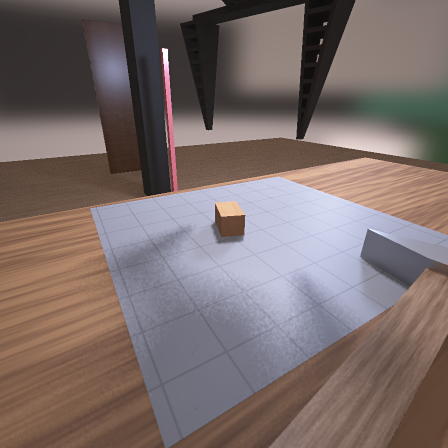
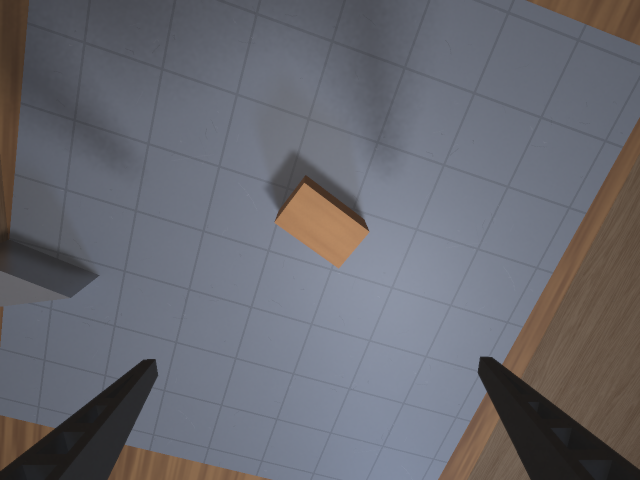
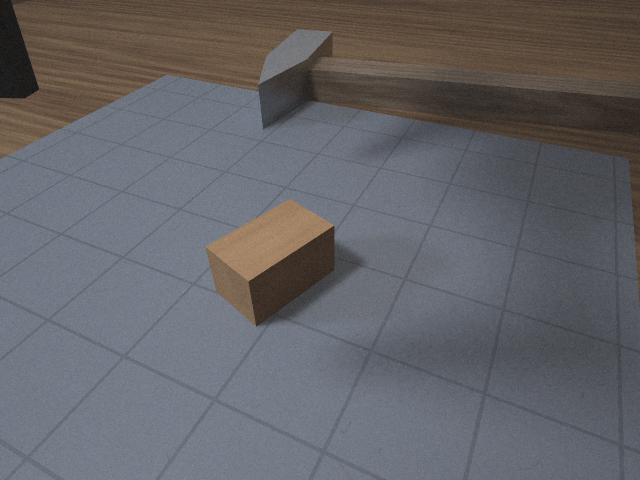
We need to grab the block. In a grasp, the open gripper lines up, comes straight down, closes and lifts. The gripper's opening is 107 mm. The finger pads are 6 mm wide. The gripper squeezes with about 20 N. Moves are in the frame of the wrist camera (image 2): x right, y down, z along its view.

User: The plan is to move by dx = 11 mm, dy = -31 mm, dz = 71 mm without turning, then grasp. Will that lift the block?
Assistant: No

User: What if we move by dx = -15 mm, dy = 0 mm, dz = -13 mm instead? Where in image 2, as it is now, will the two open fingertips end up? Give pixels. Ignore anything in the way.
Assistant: [87, 381] and [445, 378]

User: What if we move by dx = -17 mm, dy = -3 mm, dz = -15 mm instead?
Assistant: [78, 374] and [443, 371]

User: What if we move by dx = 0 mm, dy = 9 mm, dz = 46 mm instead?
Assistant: [199, 355] and [437, 353]
